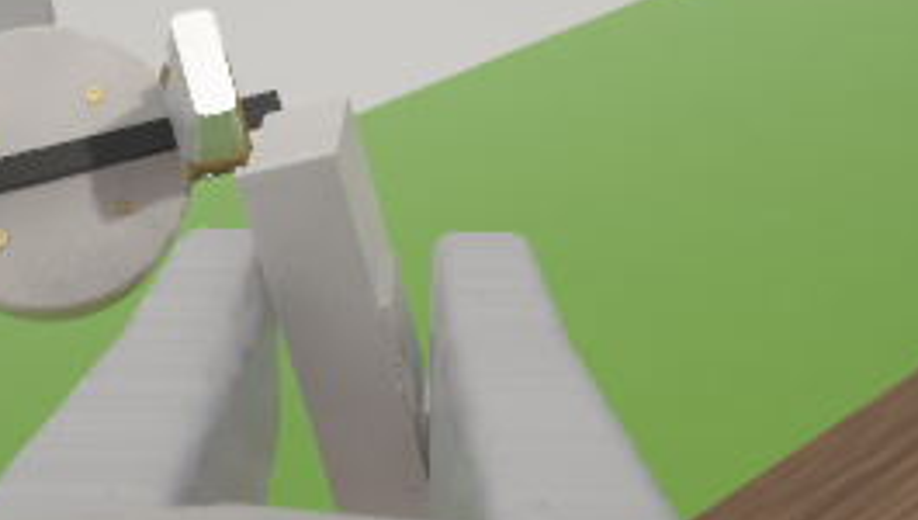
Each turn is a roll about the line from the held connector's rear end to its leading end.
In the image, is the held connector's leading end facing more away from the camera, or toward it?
away

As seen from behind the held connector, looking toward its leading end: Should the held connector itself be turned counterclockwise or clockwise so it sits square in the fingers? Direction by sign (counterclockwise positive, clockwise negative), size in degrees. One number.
-15

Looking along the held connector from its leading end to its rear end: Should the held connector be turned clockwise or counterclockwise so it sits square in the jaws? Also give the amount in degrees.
counterclockwise, 15°

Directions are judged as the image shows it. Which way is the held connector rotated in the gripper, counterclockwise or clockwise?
counterclockwise

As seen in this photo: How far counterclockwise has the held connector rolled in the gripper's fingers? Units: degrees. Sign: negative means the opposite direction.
15
